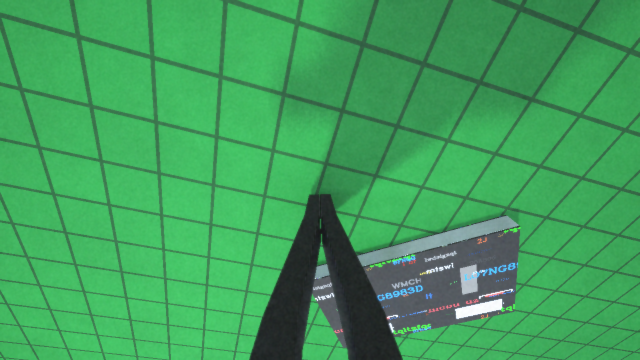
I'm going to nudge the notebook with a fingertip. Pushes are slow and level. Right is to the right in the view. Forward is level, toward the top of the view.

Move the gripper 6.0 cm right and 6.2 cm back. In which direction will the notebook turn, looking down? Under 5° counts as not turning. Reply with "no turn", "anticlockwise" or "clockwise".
no turn

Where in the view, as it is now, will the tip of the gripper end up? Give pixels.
[396, 272]
